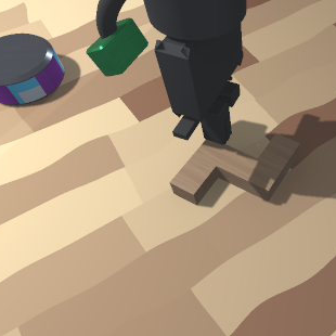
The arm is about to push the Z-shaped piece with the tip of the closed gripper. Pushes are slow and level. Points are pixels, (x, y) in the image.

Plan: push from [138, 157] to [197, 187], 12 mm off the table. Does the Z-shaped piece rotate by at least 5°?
Yes
